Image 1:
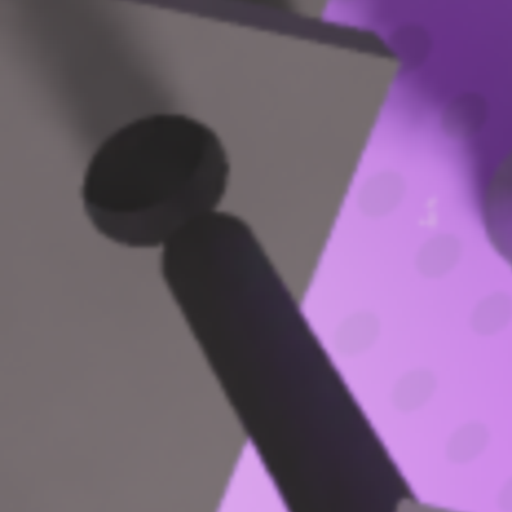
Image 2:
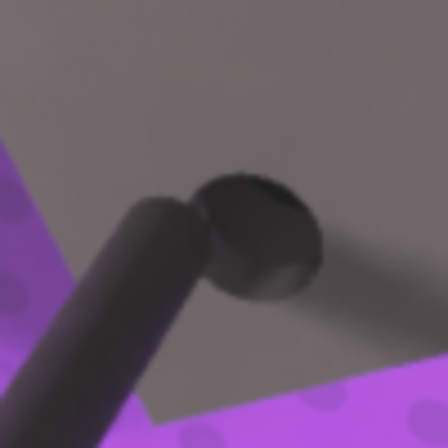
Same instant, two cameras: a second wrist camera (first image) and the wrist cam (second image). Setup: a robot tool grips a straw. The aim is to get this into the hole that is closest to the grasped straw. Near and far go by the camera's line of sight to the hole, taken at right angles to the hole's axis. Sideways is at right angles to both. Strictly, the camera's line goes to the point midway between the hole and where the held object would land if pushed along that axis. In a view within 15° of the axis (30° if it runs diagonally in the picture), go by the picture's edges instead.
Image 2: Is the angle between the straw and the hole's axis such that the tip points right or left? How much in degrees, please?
0°
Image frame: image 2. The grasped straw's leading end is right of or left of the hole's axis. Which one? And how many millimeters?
Left, 5.8 mm
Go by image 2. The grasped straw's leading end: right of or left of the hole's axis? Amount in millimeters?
Left, 5.8 mm
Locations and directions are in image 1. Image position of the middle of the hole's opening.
(156, 181)
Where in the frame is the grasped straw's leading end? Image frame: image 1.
(208, 255)
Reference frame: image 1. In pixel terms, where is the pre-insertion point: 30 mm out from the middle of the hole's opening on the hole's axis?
(273, 376)
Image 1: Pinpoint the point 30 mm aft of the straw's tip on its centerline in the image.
(328, 464)
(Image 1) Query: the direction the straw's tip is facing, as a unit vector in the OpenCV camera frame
[-0.45, -0.34, 0.83]
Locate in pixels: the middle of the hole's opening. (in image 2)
(251, 238)
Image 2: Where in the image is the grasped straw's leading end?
(166, 239)
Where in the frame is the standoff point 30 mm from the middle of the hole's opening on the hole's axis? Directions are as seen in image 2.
(134, 438)
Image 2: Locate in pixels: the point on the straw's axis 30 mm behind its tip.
(39, 438)
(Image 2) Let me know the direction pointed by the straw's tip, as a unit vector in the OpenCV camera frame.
[0.39, -0.45, 0.80]
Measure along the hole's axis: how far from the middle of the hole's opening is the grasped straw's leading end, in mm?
4.2 mm
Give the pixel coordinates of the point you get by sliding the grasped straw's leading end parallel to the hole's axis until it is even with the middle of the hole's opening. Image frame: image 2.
(182, 215)
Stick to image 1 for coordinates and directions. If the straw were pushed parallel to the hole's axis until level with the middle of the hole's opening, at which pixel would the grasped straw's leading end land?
(193, 231)
